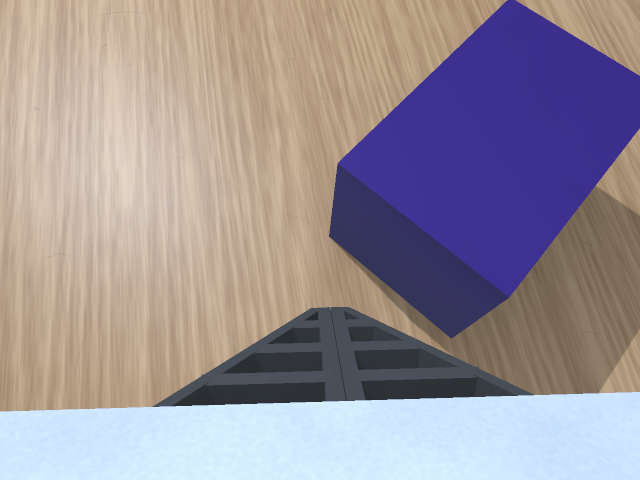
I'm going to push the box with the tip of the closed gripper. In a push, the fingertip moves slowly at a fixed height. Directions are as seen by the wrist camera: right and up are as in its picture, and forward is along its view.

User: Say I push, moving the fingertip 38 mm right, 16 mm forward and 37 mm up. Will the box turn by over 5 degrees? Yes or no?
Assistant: No
